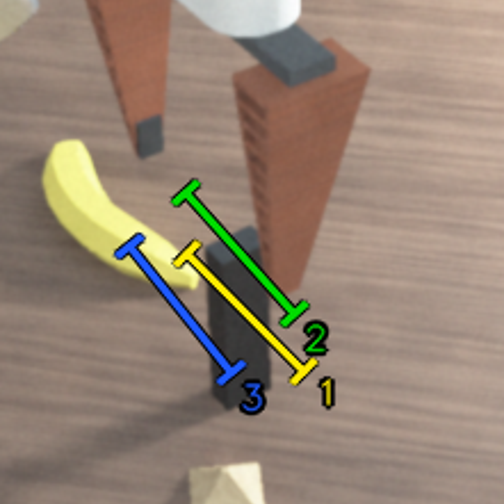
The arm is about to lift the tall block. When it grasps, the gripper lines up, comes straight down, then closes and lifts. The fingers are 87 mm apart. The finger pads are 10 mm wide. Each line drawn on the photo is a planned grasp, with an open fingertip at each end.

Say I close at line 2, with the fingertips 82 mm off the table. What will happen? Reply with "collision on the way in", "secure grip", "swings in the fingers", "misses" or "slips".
secure grip
